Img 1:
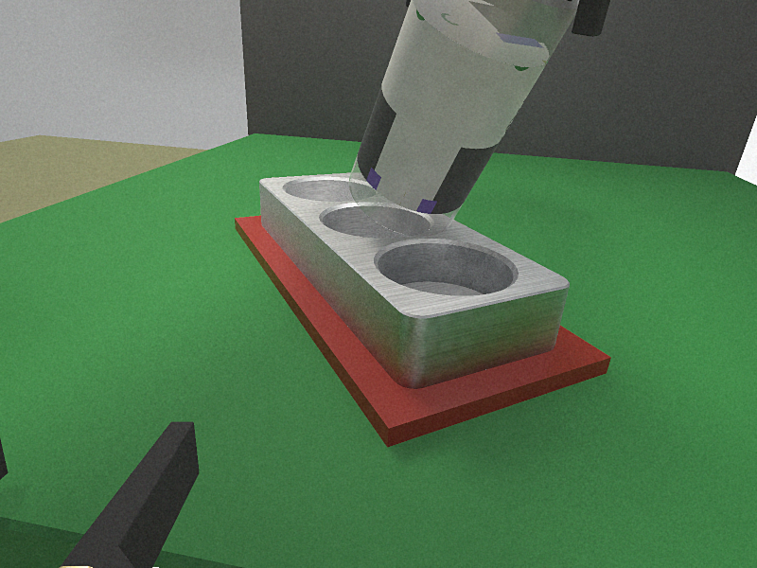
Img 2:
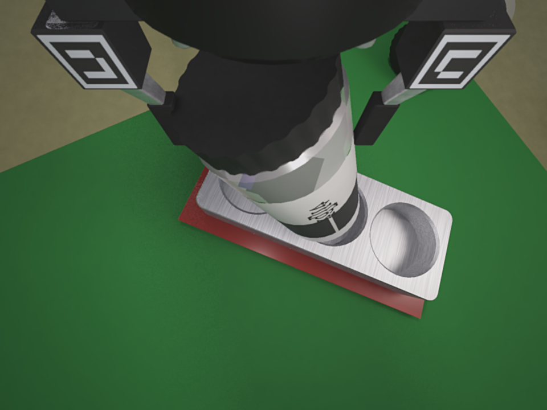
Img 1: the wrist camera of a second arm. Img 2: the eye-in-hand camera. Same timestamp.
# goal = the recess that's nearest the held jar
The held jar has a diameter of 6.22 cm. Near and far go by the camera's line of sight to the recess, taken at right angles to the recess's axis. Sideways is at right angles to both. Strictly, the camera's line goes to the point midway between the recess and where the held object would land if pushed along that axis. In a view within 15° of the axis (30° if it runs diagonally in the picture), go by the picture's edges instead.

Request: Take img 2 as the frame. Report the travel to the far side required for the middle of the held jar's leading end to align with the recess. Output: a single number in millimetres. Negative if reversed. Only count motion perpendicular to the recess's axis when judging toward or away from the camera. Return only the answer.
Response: 14.7
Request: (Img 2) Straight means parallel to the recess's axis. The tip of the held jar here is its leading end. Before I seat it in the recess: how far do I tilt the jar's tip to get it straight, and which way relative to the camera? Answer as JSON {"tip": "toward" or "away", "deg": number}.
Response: {"tip": "toward", "deg": 20.6}
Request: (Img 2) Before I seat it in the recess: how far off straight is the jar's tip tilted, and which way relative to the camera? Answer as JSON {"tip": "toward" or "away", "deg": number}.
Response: {"tip": "away", "deg": 20.6}
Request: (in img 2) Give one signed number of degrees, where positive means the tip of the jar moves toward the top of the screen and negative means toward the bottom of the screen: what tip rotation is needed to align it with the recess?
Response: 19.7
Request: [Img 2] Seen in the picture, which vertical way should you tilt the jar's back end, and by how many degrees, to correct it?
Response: Down, 19.7°
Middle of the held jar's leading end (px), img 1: (401, 198)
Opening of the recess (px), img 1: (376, 218)
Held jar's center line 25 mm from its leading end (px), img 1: (418, 162)
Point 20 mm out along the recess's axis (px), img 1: (378, 184)
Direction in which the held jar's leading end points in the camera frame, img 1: [-0.31, 0.62, 0.72]
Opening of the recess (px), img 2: (332, 208)
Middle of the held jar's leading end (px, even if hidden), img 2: (319, 204)
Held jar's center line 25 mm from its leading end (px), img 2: (313, 194)
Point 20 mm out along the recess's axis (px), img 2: (340, 203)
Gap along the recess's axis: 15.8 mm
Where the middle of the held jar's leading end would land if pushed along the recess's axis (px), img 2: (313, 208)
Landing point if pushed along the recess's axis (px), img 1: (399, 225)
